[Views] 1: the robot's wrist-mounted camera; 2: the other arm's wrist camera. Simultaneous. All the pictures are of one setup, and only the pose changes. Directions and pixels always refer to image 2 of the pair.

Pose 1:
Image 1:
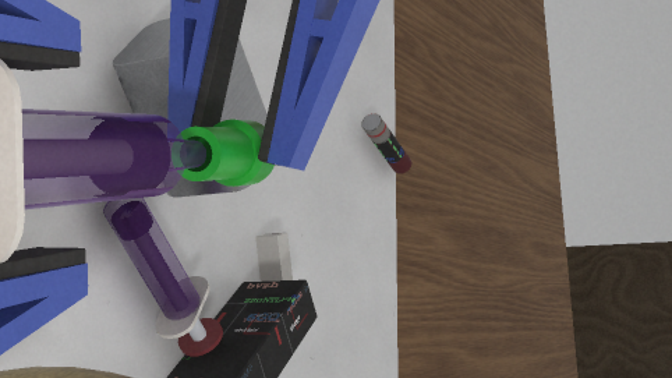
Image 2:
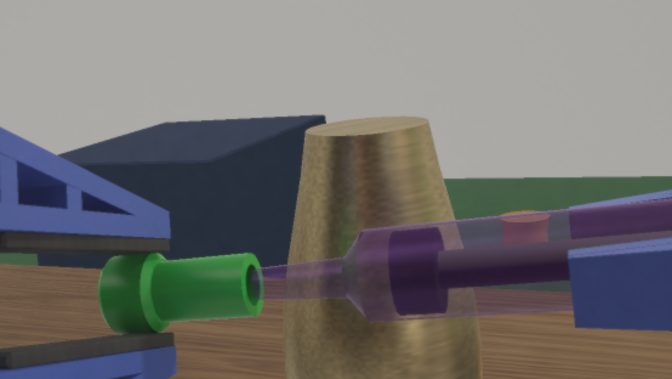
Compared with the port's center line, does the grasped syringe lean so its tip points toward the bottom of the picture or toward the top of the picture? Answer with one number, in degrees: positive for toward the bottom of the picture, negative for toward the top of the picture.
0.0
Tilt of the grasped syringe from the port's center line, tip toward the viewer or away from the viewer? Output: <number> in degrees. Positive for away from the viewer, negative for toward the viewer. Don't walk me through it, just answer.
0.0
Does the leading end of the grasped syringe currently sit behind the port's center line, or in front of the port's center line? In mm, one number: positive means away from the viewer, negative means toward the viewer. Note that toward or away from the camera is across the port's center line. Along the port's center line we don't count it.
0

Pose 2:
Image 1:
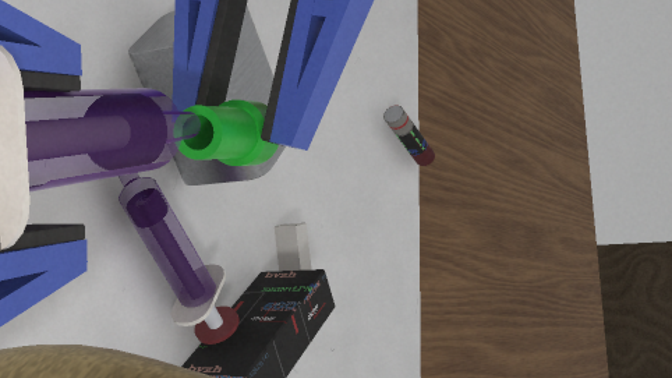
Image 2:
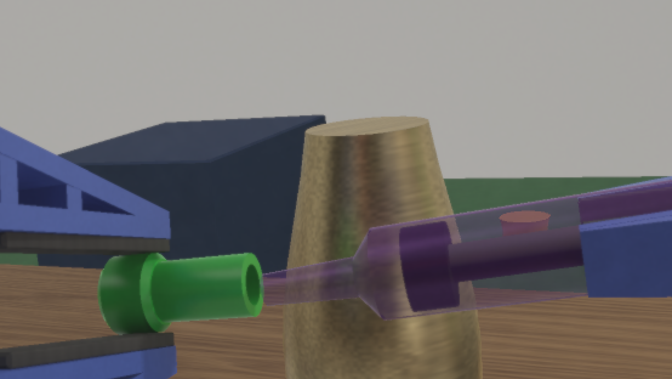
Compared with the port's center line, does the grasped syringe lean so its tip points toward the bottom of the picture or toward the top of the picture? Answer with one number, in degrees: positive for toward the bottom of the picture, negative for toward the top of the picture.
3.5
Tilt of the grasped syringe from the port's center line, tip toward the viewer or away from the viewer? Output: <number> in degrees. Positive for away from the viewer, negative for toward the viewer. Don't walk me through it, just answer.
-2.4
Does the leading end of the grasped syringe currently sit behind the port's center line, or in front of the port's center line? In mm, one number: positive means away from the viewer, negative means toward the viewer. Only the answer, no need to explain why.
-1

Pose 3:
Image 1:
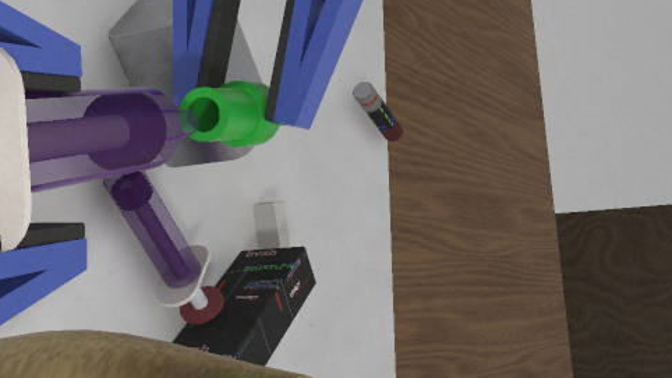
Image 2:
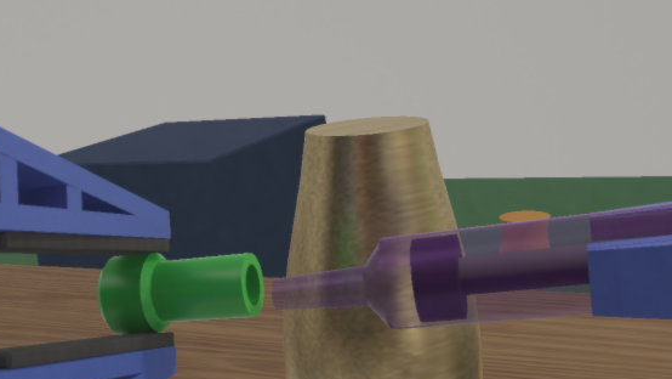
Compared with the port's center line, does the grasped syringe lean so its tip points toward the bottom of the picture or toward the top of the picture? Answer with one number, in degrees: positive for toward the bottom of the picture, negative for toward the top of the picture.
1.4
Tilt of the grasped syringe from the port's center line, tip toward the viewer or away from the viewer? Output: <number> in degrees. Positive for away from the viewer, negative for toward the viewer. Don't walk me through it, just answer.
-1.9
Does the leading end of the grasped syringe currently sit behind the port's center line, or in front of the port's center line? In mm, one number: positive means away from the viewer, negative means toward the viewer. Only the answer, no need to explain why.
2

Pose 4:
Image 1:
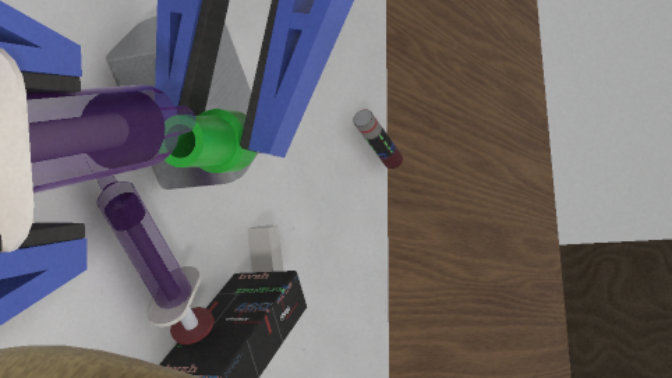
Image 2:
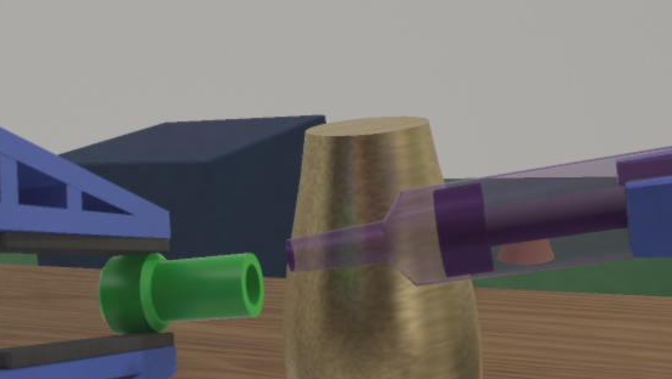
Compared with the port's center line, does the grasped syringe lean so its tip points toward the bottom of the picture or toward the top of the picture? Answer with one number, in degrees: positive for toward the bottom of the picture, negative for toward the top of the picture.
3.1
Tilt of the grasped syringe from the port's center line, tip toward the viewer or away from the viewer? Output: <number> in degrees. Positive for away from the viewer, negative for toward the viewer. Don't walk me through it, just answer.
-3.9
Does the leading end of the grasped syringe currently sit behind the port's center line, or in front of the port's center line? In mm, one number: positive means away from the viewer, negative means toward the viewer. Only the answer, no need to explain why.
-4
